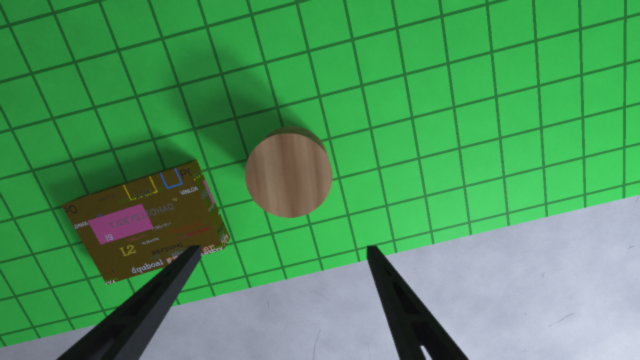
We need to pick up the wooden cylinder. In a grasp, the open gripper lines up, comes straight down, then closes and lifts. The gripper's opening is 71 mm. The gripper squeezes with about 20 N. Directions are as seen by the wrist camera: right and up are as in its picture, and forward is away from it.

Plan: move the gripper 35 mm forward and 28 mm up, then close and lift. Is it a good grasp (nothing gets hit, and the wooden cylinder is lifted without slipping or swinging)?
No.

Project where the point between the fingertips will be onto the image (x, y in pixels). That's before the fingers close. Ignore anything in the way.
(292, 184)

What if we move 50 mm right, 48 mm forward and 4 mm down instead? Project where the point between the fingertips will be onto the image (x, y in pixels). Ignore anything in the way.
(380, 239)

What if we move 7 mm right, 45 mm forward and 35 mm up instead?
(305, 172)

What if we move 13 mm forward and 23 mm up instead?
(287, 195)

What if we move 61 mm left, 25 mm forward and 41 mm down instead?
(171, 321)

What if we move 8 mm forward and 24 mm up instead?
(286, 194)

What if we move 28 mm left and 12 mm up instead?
(218, 224)

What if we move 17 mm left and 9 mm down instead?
(246, 271)

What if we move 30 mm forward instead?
(290, 238)
